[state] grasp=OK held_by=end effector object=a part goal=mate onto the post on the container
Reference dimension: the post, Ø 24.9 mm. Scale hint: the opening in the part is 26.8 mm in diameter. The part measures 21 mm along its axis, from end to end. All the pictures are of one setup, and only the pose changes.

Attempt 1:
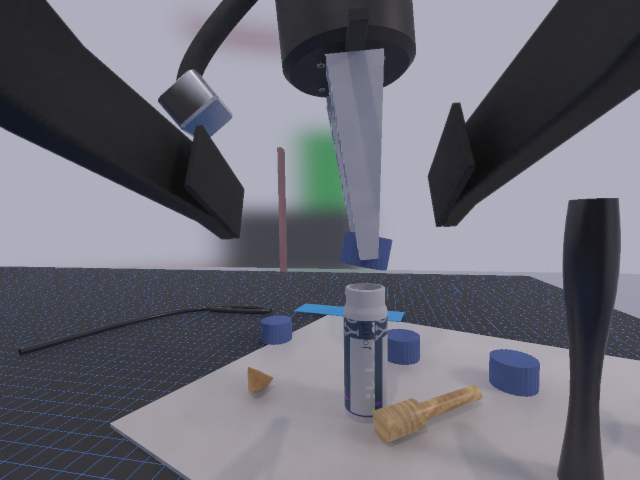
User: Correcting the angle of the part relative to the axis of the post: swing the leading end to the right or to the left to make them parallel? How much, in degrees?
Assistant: Right, 11 degrees
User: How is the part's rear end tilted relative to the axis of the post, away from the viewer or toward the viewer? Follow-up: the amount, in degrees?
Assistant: Away, 3 degrees
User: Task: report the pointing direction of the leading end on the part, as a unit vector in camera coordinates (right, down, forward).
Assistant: [-0.18, 0.98, 0.03]

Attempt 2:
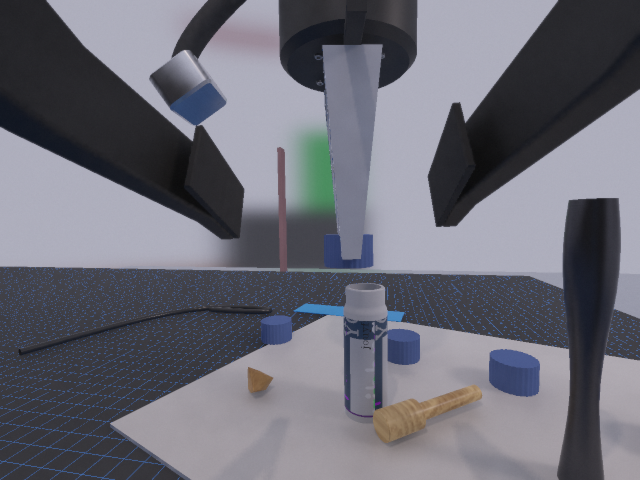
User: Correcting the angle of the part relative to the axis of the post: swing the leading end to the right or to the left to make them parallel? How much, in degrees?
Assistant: 0 degrees
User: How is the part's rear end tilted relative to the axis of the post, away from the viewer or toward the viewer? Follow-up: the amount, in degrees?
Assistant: Away, 2 degrees
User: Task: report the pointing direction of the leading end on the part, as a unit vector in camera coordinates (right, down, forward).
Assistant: [0.01, 1.00, 0.04]

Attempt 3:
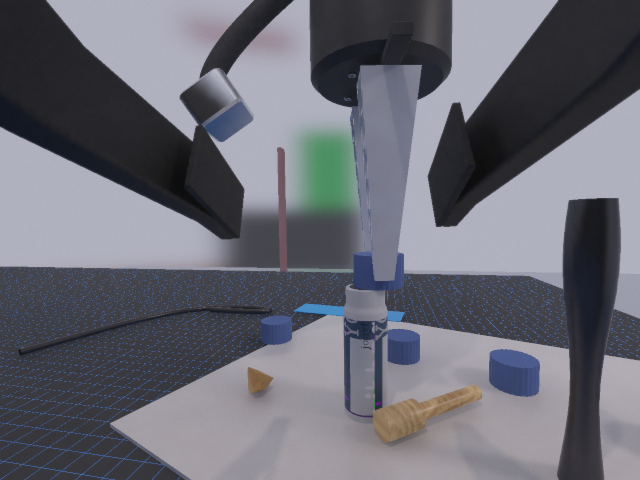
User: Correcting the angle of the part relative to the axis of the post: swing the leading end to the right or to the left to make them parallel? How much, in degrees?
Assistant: 0 degrees
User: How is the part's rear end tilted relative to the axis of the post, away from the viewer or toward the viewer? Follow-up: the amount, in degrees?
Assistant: 0 degrees
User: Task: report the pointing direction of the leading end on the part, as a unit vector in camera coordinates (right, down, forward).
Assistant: [0.01, 1.00, 0.06]
